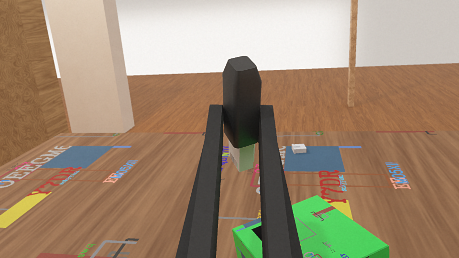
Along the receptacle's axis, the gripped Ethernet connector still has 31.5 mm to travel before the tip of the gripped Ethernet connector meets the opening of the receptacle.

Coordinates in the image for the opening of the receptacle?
(264, 233)
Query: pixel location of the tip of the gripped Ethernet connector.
(240, 161)
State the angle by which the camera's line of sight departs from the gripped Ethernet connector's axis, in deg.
45
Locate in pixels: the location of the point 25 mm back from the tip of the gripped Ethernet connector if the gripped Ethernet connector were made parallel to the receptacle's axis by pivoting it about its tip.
(231, 109)
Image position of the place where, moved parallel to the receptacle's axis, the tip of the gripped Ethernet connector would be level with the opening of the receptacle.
(250, 220)
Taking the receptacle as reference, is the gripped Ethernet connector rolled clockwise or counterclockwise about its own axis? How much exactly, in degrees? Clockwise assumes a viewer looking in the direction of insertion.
2 degrees clockwise
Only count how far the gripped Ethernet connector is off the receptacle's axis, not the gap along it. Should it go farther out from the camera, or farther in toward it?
Farther in toward the camera, 11 mm.
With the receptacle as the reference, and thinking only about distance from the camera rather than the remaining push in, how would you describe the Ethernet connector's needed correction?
Closer to the camera
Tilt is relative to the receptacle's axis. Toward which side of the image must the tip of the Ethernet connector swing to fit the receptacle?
Right
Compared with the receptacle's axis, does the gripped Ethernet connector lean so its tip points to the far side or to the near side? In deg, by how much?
20 degrees to the far side
